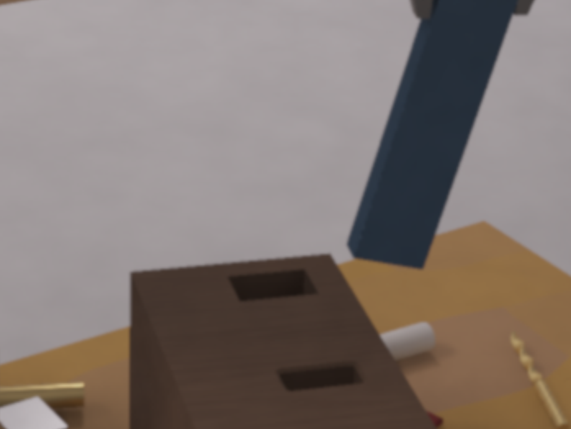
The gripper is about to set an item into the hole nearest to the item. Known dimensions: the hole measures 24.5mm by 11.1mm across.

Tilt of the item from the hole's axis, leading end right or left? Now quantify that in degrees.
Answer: Left, 13°

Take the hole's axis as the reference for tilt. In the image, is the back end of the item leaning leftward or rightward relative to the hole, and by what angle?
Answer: Rightward, 13°

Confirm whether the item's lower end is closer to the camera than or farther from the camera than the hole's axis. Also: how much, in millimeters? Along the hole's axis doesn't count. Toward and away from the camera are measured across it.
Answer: Farther, 7.1 mm

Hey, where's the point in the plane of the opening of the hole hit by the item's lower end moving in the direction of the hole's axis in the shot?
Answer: (375, 367)

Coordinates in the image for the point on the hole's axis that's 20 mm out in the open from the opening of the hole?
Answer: (325, 319)

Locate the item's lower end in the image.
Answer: (384, 256)

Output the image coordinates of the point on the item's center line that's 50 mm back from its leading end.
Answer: (436, 106)

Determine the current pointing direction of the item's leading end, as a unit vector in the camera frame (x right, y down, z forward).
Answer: [-0.28, 0.86, 0.42]

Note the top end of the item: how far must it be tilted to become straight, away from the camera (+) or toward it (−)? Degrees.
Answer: -5°

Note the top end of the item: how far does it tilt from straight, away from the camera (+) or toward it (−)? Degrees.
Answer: 5°

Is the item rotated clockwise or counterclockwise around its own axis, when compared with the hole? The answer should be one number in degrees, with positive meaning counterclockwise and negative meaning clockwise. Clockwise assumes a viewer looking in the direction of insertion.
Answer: -4

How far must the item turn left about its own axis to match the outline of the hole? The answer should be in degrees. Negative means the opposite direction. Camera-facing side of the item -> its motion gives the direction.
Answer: -4

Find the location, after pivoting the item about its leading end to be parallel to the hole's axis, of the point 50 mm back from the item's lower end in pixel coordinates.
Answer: (397, 104)

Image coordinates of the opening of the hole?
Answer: (321, 375)

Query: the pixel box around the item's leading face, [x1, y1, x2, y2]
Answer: [345, 243, 423, 270]

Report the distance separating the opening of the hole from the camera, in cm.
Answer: 58.1 cm

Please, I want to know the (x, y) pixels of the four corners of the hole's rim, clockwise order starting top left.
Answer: (278, 370), (354, 362), (364, 380), (288, 389)

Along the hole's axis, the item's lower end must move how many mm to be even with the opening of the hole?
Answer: 39.2 mm
